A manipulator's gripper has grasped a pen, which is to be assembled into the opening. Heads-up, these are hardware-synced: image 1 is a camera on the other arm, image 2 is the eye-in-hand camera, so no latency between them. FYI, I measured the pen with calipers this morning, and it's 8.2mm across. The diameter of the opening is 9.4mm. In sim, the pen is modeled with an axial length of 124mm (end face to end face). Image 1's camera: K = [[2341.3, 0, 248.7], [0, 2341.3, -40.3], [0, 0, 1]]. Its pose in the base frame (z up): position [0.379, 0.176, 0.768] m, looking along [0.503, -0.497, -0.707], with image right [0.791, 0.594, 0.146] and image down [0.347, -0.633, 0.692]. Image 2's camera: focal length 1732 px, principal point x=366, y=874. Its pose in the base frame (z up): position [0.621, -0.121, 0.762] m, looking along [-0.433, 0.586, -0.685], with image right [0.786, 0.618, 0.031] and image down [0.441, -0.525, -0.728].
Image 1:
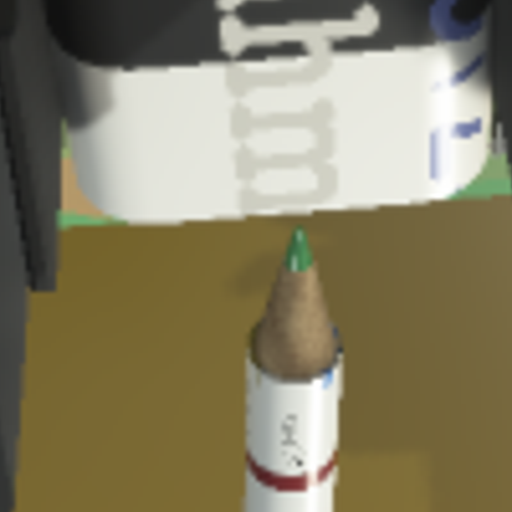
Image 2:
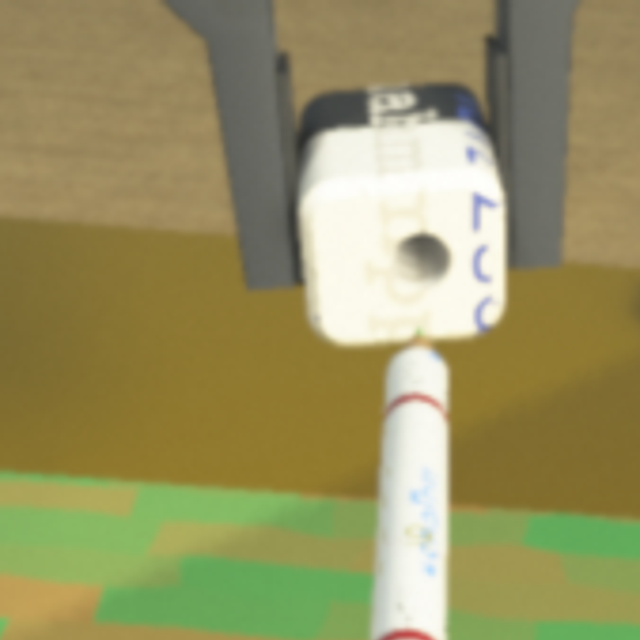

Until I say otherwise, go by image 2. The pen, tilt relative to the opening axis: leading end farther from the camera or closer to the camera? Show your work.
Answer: If it were straight, the pen would be seen about 29° from end-on
It's seen about 24° from end-on
Its back end leans 29 - 24 = 5° closer to the camera, so its leading end points farther from the camera
Answer: farther
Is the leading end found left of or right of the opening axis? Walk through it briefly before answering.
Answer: Leading end at x=418, y=329, opening at x=421, y=261
Gap along the axis ≈ 19.0 mm
Pushed straight in, it lands at x=410, y=266
Its miss has a component of 11.8 px left
Scale that way ≈ 6.66 px/mm
Offset = 11.8 / 6.66 = 1.8 mm
Answer: left
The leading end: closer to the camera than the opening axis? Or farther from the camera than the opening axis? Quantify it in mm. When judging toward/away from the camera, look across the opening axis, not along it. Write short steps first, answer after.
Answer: Image 2: leading end at x=418, y=329, opening at x=421, y=261
Image 1: leading end at x=299, y=230, opening at x=311, y=86
Let g be the gap along the axis, d the offset away from image 2's camera, and s the offset to the right in image 2
s ≈ -1.8 mm
In image 2 it looks 9.0 mm out along the axis: 0.45 g + 0.89 d + 0.01 s = 9.0
In image 1 it looks 11.5 mm out along the axis: 0.63 g - 0.77 d + 0.04 s = 11.5
Solving: g = 19.0 mm, d = 0.5 mm
Answer: farther, 0.5 mm
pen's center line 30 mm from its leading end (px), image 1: x=290, y=449
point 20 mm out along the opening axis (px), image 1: x=321, y=242
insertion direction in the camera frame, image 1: [-0.06, -0.67, -0.74]
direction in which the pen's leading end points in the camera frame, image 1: [0.01, -0.73, -0.68]
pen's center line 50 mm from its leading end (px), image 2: x=412, y=504
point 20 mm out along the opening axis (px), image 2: x=430, y=327
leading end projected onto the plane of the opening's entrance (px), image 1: x=288, y=81
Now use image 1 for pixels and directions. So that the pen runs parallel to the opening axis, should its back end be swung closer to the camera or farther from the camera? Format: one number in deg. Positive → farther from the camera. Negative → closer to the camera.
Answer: 5
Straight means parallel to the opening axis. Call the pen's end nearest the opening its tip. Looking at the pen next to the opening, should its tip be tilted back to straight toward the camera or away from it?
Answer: Its tip should be tilted back toward the camera.
